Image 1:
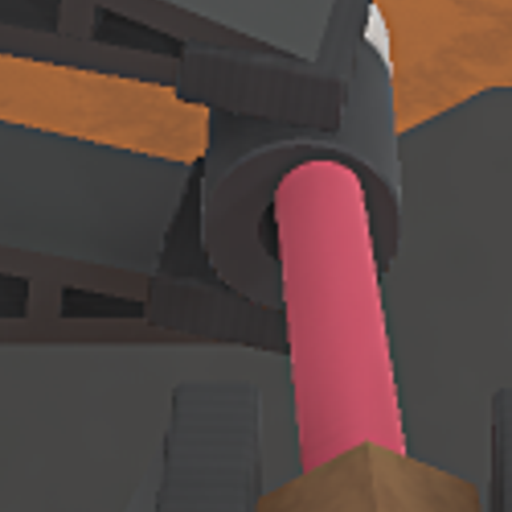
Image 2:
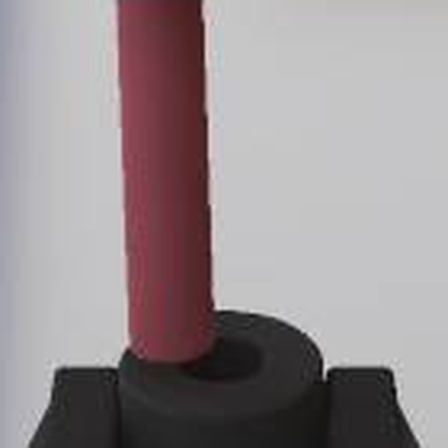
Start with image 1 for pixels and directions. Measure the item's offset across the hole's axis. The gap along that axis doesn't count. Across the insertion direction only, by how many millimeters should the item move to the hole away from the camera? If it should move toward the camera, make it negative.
+4 mm

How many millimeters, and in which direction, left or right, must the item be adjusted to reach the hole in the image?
2 mm, left

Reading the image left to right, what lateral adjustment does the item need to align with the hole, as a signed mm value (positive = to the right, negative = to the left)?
-2 mm

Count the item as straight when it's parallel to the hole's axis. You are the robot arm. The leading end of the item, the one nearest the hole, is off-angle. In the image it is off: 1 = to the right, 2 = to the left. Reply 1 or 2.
2

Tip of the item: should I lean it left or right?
Right.

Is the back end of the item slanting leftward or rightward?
It slants rightward.
